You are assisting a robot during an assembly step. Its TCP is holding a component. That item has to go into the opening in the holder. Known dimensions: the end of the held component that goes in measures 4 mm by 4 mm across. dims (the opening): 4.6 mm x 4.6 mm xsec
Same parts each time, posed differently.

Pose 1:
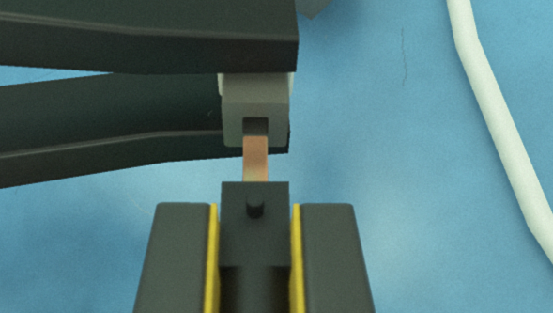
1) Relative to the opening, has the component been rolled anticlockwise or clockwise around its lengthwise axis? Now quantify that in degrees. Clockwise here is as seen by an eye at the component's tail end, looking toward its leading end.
0°

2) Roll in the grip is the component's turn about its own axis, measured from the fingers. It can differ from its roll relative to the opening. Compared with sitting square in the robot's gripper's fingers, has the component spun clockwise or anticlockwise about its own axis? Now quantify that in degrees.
0°

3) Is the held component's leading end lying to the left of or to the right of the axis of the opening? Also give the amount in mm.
0 mm

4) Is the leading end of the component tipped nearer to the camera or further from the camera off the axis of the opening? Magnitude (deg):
0°

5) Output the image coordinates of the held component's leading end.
(255, 143)

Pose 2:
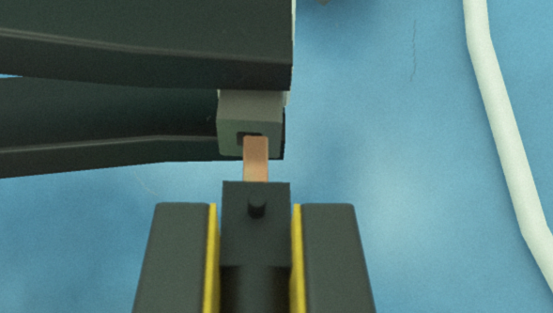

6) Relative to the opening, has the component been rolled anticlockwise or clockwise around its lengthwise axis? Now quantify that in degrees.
clockwise, 2°

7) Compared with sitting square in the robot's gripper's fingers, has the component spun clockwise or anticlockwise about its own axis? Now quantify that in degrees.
clockwise, 2°

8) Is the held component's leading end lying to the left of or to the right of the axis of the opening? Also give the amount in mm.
right, 1 mm

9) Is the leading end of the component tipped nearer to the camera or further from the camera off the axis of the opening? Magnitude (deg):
further, 5°

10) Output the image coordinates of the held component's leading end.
(255, 143)

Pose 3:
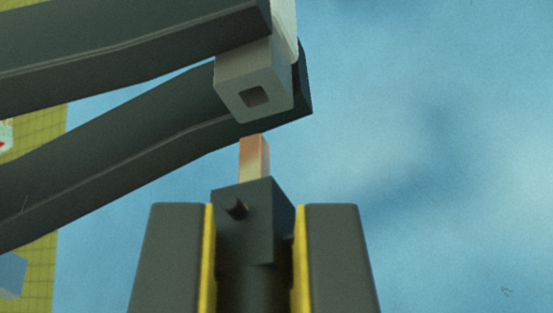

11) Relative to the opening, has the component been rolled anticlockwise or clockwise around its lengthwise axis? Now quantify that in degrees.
0°

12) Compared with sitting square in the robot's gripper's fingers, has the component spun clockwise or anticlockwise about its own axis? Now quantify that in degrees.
anticlockwise, 24°

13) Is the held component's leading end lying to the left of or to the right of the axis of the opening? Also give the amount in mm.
0 mm

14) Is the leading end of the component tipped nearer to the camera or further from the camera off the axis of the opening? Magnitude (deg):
0°

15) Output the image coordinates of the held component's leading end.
(254, 142)

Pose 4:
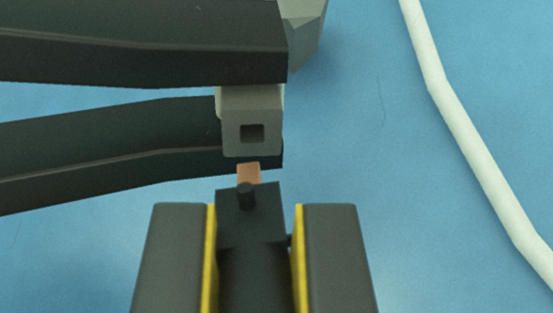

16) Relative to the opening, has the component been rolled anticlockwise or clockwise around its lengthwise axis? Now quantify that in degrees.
anticlockwise, 7°

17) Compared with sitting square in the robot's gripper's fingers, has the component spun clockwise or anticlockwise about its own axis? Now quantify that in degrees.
anticlockwise, 8°

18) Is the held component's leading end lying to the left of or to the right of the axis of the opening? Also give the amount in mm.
left, 1 mm

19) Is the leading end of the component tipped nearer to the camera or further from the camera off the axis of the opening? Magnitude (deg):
further, 11°

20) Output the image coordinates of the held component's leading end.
(249, 171)

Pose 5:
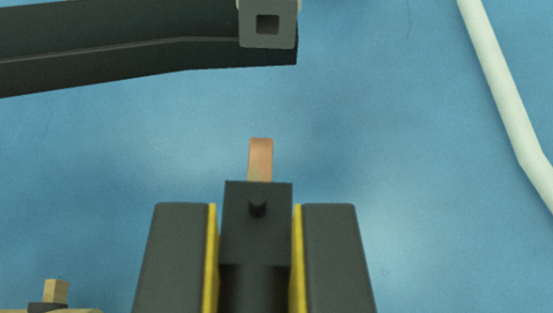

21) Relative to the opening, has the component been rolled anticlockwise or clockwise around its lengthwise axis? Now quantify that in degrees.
0°

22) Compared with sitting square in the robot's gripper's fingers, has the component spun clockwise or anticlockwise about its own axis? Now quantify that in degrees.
0°

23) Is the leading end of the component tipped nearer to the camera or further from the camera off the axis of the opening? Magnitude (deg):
0°

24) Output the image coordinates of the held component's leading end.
(261, 145)
